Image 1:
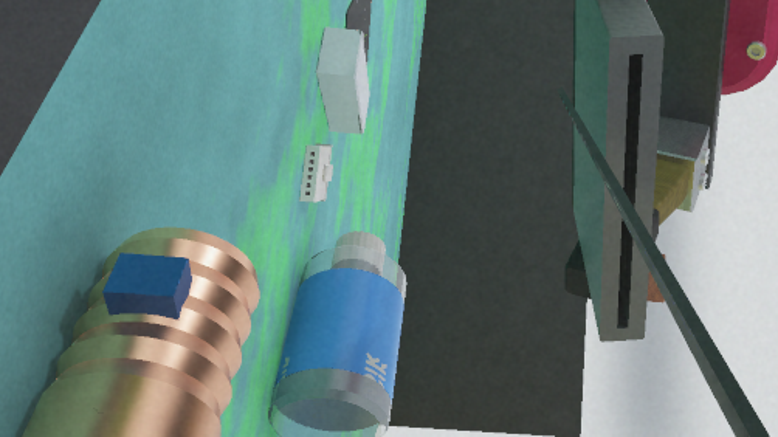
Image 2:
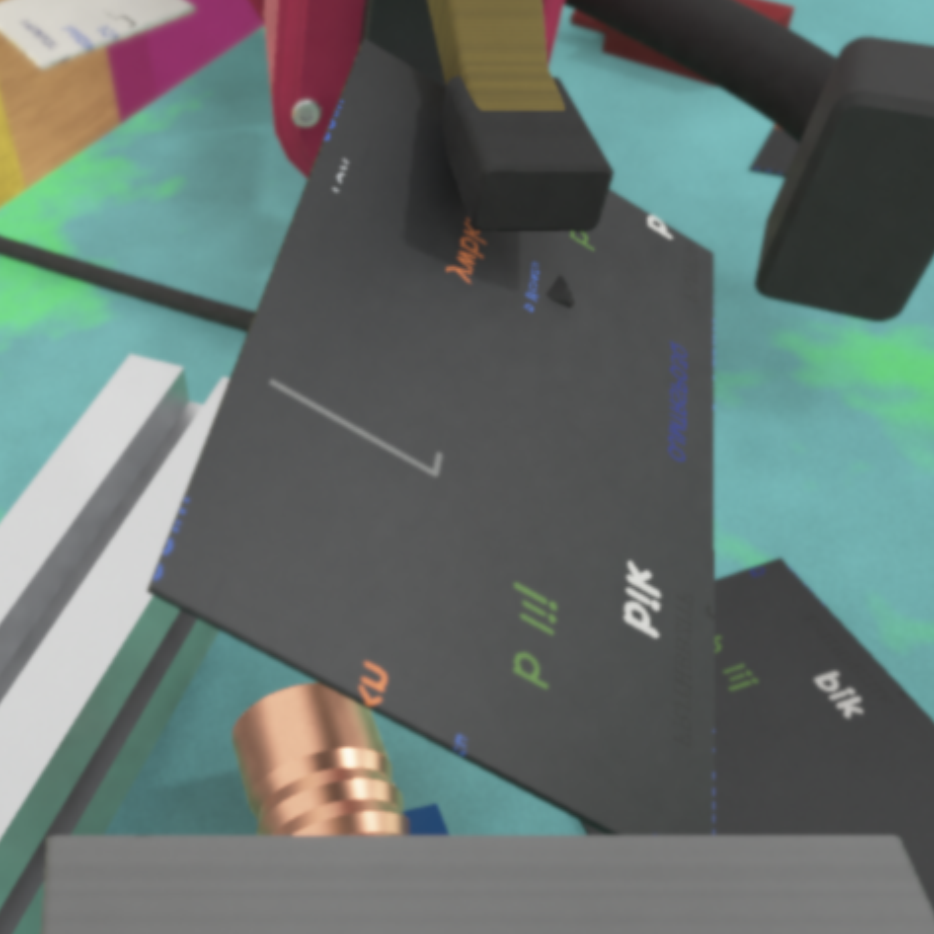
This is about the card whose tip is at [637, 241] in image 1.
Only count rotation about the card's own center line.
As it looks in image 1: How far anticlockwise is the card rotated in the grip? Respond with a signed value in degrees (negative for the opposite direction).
27

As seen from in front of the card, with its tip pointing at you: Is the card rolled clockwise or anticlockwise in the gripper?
clockwise

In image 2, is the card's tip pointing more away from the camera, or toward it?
toward

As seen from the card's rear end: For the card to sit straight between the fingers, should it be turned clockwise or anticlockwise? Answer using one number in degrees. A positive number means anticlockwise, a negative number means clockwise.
-27
